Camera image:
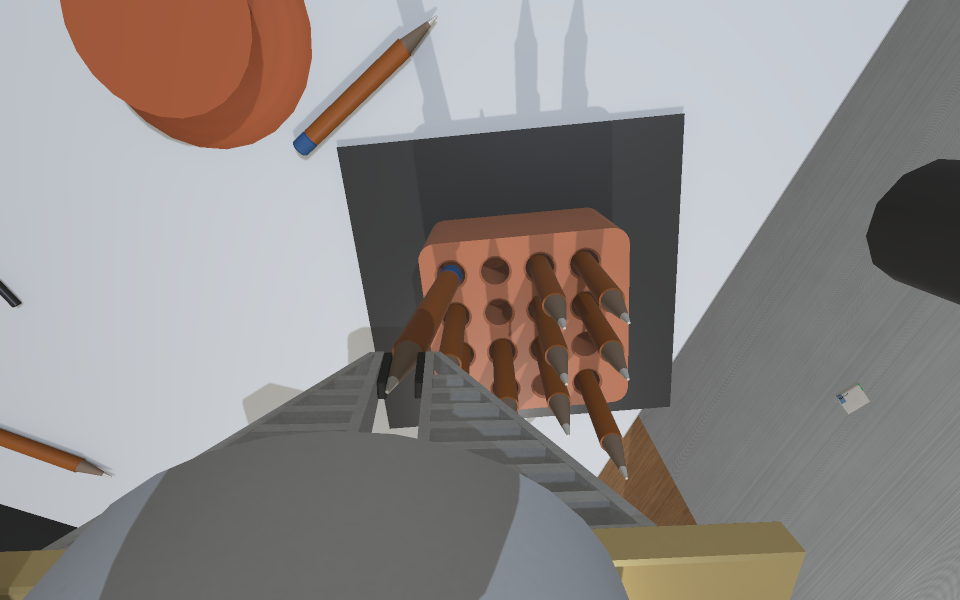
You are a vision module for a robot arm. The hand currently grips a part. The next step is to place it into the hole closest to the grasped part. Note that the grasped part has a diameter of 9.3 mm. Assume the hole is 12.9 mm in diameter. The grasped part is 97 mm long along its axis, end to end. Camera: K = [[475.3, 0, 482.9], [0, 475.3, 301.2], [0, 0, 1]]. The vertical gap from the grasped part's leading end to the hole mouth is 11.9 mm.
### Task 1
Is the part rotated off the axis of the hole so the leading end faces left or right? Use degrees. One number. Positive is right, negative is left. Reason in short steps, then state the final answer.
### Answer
Leading end at (451, 274)
50 mm back along its center line: (427, 318)
If it were straight, that would be at (442, 319)
The difference has a component of 14.6 px left
At about 3.06 px/mm, that's 14.6 / 3.06 = 4.8 mm
Its back end leans asin(4.8 / 50) = 6° that way, so its leading end points right
Final answer: 6
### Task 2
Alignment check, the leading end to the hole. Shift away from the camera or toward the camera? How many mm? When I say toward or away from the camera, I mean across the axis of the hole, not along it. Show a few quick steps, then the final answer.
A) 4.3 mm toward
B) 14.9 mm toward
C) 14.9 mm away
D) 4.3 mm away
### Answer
Leading end at (451, 274), hole at (450, 275)
Gap along the axis ≈ 11.9 mm
Pushed straight in, it lands at (453, 266)
Its miss has a component of 9.1 px toward the camera
Scale that way ≈ 2.12 px/mm
Offset = 9.1 / 2.12 = 4.3 mm
Final answer: D
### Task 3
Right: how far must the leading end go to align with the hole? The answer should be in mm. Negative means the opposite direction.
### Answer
-0.3
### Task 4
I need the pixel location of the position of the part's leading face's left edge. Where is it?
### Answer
(443, 272)
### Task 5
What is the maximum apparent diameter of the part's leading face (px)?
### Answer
17
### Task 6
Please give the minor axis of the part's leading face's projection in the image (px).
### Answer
16
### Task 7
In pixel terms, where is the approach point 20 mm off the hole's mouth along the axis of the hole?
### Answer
(447, 289)
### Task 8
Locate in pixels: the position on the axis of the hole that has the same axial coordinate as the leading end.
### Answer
(449, 283)
